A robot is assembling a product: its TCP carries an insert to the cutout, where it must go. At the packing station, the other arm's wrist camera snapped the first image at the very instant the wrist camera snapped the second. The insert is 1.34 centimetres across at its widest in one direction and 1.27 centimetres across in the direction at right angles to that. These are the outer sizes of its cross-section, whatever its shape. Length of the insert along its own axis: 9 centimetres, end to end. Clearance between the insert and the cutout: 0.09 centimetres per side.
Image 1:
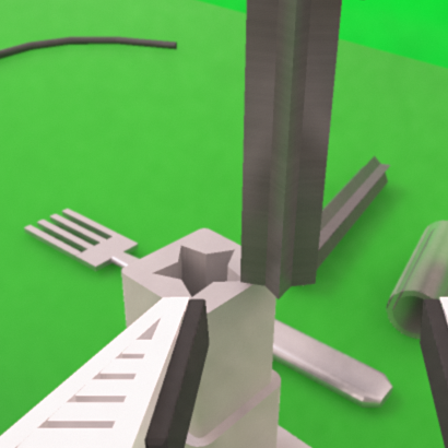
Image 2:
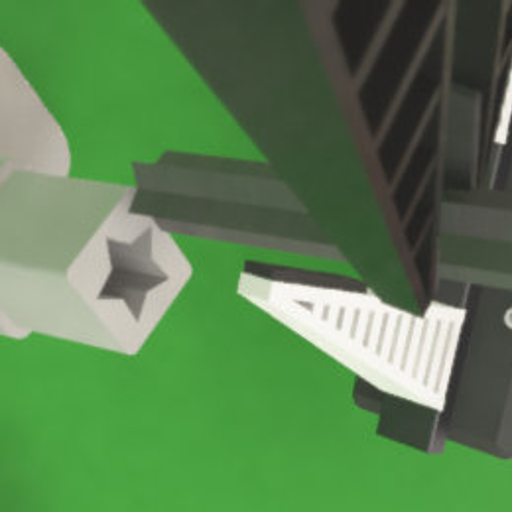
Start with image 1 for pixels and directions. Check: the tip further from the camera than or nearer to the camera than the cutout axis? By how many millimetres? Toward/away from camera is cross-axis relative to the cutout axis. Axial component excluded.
nearer, 3.1 mm

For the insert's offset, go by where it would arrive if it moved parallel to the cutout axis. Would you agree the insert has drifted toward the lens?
Yes

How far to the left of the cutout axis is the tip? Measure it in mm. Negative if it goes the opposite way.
-13.8

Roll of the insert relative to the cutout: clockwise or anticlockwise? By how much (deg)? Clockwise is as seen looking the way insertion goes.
anticlockwise, 6°

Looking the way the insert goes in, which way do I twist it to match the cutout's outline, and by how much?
Clockwise, 6°

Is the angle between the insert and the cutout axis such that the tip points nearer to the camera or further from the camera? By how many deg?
0°
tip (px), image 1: [277, 276]
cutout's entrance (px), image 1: [201, 268]
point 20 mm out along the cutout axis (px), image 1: [199, 169]
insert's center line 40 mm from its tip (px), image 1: [290, 57]
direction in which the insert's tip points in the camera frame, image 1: [-0.08, 0.86, 0.50]
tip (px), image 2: [154, 189]
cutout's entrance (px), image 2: [133, 272]
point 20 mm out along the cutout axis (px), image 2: [223, 290]
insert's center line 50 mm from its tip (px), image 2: [403, 226]
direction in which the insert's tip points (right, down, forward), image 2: [-0.85, -0.22, 0.48]
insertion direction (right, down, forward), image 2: [-0.85, -0.22, 0.48]
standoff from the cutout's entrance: 0.7 mm
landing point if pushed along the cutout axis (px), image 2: [151, 189]
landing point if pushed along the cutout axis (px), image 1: [277, 279]

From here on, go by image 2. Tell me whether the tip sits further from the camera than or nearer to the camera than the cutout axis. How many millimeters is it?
further, 1.8 mm
